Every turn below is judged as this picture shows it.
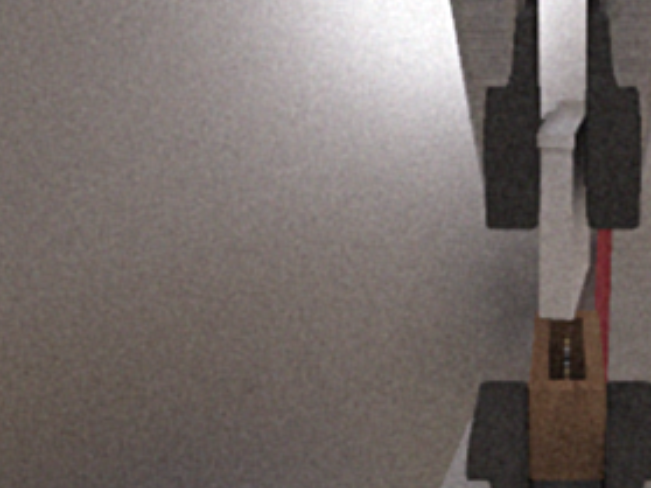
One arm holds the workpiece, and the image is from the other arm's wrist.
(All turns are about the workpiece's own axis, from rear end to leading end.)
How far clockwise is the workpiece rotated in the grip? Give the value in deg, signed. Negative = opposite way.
9
